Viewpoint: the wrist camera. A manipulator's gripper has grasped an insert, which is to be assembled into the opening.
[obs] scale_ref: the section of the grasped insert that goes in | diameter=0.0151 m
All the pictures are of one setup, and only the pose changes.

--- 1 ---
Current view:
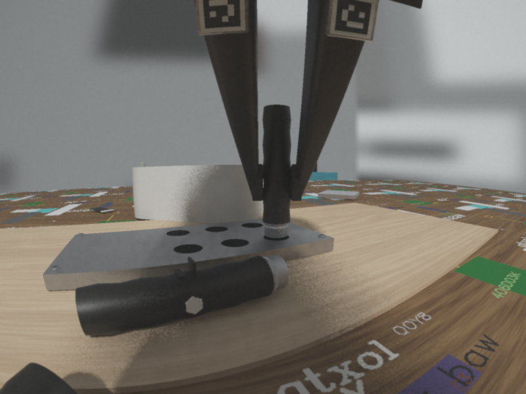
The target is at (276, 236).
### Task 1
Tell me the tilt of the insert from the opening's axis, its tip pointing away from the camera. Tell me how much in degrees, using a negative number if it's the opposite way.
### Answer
0
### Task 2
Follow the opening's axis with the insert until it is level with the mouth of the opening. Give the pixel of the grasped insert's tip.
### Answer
(276, 236)
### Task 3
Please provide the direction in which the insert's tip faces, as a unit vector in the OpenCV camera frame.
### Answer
[0.00, 0.99, 0.12]

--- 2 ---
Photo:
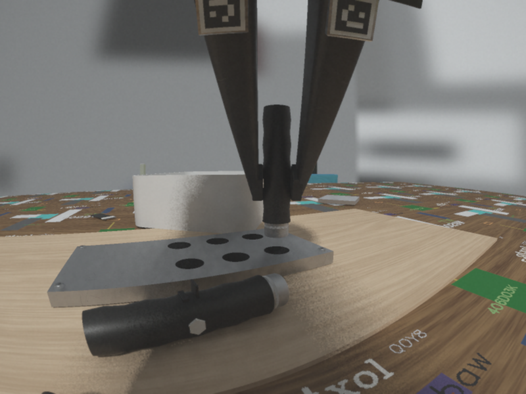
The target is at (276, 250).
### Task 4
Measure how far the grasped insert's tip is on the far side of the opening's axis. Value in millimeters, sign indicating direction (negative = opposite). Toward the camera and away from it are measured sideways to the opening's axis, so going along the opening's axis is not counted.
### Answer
0
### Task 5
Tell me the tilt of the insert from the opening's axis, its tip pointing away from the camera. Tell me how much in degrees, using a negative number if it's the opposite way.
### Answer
0
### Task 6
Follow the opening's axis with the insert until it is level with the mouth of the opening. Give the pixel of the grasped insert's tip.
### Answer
(276, 249)
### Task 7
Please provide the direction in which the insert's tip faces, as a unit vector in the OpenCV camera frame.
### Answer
[0.00, 0.99, 0.12]

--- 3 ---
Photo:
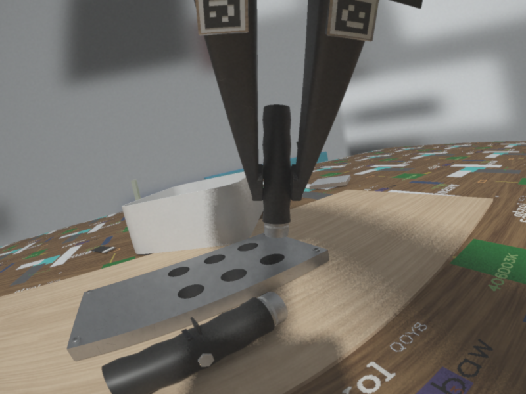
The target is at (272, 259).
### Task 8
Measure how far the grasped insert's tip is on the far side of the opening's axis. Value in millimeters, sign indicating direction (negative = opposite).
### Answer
0
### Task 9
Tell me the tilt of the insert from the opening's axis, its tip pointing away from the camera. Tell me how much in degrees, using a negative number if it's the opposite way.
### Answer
-2
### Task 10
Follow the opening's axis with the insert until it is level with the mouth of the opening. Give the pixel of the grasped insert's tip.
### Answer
(280, 257)
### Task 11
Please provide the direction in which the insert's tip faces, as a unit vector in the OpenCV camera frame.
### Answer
[0.00, 0.99, 0.12]

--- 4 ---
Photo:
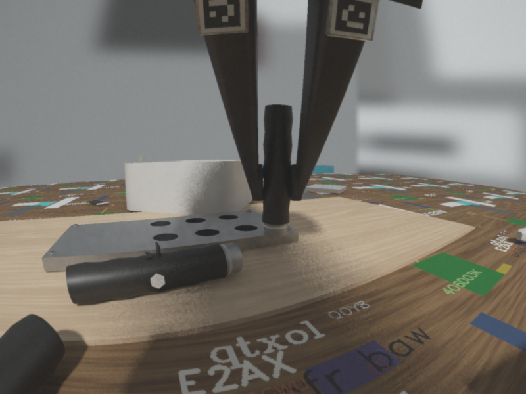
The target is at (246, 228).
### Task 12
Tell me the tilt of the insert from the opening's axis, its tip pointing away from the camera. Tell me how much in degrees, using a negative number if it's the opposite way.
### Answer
2
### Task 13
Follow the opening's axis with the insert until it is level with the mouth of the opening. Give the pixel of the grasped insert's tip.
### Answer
(275, 234)
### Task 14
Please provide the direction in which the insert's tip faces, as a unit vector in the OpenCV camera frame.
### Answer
[-0.02, 0.98, 0.19]

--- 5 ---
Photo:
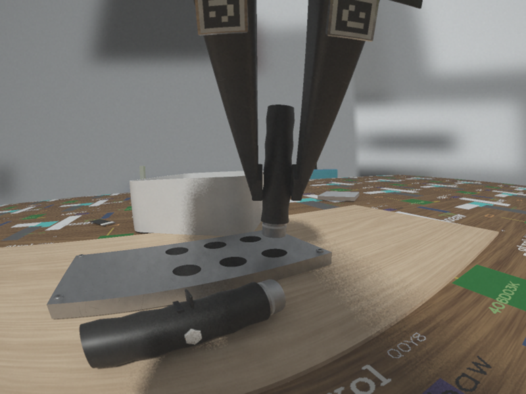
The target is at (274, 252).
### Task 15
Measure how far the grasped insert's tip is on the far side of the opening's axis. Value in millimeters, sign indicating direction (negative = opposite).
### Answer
2
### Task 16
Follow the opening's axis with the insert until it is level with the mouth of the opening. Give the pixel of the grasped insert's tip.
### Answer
(274, 251)
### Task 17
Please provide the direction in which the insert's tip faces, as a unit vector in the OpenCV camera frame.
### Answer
[-0.05, 0.99, 0.13]

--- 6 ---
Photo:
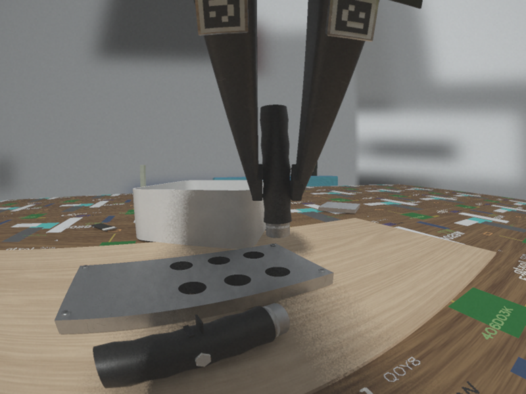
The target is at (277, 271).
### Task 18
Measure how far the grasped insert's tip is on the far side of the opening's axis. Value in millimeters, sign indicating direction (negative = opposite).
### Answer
2
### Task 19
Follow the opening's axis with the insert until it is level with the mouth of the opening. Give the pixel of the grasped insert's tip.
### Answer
(277, 270)
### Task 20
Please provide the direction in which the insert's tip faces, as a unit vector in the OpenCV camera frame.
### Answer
[0.04, 0.99, 0.12]

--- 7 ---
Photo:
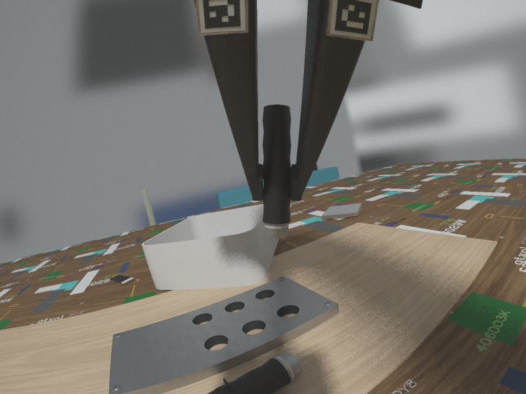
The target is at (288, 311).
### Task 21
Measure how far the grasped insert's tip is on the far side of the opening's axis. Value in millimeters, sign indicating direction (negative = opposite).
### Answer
-4
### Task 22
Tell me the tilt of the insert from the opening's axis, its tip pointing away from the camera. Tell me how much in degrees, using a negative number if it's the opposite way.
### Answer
0
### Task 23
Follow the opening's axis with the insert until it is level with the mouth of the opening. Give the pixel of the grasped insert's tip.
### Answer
(291, 313)
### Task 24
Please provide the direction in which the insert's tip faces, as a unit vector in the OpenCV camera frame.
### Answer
[0.00, 0.99, 0.12]

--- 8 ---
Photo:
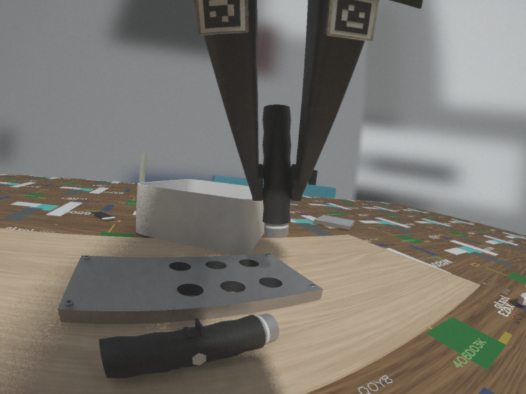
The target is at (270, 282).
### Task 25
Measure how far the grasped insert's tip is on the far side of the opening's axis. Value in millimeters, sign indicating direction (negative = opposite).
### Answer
-6
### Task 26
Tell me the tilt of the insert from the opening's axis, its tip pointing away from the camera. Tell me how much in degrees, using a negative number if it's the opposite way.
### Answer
1
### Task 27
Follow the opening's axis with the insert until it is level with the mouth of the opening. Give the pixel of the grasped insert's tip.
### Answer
(269, 285)
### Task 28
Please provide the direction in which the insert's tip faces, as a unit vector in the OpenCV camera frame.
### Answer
[0.00, 0.99, 0.12]
